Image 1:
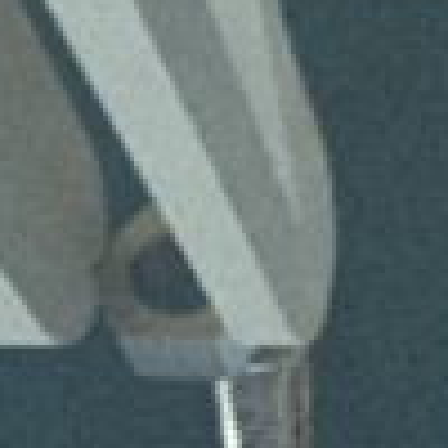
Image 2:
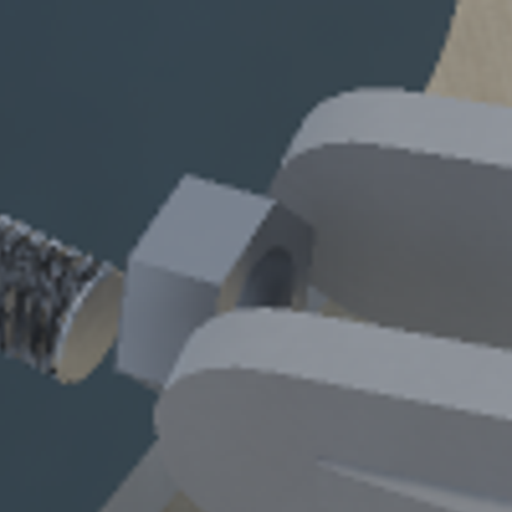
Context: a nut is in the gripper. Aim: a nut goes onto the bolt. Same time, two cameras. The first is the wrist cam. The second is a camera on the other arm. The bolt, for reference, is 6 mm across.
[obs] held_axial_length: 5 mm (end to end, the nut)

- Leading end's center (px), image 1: x=196, y=314
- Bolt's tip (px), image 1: x=258, y=331
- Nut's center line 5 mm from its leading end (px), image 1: x=181, y=272
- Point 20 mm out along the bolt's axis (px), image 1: x=243, y=116
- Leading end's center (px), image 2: x=167, y=283
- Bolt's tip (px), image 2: x=95, y=327
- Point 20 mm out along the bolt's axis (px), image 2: x=463, y=505
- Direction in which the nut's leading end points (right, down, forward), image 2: [-0.92, -0.22, 0.34]
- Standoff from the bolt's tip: 1.6 mm
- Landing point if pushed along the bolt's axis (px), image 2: x=138, y=270
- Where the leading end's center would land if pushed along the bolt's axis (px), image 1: x=198, y=329
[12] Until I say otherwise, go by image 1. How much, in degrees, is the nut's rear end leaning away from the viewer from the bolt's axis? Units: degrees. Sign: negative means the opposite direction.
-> -6
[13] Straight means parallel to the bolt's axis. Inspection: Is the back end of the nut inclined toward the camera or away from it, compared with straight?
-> The back end is inclined 6° toward the camera.
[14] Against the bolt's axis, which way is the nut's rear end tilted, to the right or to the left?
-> Left
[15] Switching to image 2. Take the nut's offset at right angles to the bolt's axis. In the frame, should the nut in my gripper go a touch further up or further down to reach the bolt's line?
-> down
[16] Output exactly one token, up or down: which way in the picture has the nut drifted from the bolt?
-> up
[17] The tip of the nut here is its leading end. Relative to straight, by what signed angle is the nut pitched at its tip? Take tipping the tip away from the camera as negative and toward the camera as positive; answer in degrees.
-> -3°
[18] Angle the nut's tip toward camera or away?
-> toward
